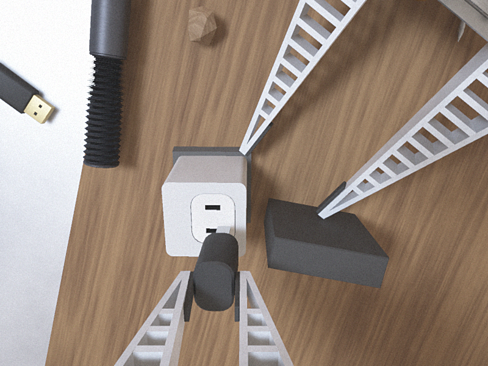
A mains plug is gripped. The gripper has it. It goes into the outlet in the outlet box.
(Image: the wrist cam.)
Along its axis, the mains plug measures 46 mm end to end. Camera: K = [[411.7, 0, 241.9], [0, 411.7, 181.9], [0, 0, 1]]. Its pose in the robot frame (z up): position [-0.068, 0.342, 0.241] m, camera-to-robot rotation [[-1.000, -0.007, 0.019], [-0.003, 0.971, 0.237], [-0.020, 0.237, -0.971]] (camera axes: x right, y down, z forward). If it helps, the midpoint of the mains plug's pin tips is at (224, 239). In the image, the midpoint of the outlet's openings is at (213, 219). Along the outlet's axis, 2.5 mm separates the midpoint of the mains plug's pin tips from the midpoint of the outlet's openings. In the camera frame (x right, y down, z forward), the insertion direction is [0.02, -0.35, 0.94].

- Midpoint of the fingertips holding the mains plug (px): (215, 277)
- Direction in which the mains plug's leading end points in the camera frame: [0.05, -0.29, 0.96]
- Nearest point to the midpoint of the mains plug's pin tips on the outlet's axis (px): (212, 221)
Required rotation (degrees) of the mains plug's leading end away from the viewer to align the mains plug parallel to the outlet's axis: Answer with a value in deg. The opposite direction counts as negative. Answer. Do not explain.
-3
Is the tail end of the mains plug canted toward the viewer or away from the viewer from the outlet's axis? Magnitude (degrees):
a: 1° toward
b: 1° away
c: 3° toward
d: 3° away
c
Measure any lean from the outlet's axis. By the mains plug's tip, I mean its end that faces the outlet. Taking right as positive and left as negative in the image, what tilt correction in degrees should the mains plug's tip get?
-2°
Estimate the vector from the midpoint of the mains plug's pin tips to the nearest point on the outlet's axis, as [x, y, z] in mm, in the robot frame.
[5.6, -9.5, 1.1]
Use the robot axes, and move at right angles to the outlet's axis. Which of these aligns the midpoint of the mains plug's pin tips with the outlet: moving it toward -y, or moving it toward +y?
-y
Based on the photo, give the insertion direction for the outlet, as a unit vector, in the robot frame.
[0.00, -0.11, -0.99]
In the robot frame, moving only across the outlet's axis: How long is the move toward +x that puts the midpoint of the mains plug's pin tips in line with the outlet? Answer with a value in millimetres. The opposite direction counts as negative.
5.6
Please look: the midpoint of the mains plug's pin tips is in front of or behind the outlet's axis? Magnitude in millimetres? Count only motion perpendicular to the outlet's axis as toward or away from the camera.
Behind, 8.5 mm
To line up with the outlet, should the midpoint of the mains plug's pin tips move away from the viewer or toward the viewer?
Toward
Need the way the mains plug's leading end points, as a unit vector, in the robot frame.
[-0.03, -0.06, -1.00]
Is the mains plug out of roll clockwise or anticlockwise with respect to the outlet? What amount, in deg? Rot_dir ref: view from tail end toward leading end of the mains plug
0°
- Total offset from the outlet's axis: 11.1 mm
